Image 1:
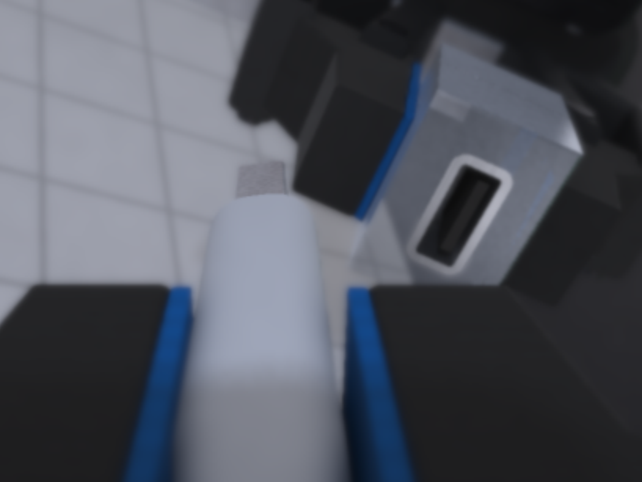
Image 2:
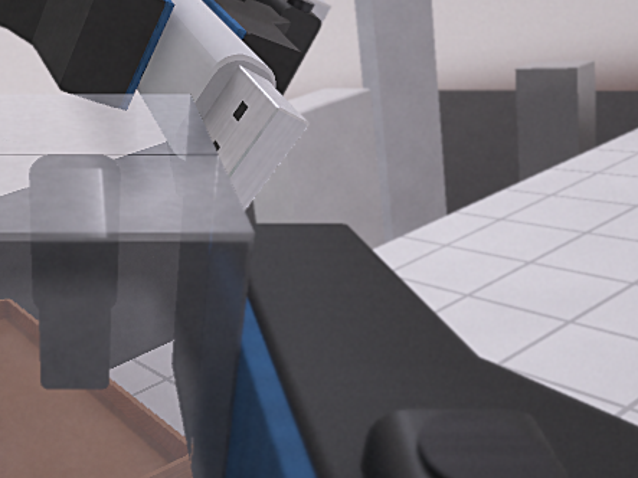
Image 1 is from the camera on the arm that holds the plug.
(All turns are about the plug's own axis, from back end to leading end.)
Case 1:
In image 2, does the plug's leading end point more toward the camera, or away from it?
toward

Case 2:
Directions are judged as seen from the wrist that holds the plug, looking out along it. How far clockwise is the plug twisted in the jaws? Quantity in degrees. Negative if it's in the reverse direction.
-8

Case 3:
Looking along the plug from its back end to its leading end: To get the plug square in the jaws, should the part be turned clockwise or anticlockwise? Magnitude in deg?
clockwise, 8°

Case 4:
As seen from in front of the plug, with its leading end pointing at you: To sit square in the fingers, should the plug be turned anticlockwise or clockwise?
anticlockwise

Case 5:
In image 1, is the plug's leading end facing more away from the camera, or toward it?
away
